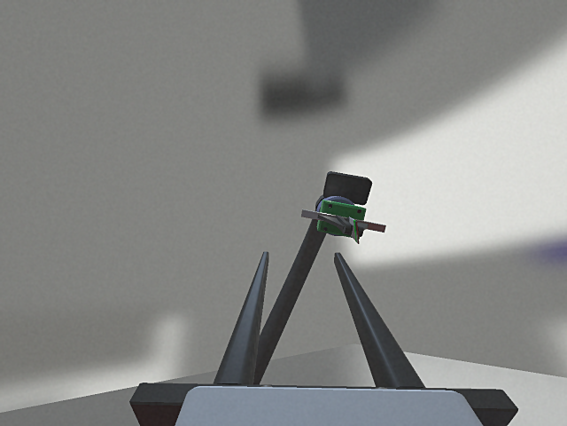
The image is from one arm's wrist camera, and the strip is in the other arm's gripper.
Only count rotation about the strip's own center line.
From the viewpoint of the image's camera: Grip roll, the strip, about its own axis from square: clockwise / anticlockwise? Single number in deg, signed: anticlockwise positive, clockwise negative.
17
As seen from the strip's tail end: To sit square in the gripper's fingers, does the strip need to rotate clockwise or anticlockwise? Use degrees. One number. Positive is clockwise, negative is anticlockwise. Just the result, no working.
-17
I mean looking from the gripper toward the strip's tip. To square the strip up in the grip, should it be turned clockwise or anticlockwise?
Anticlockwise
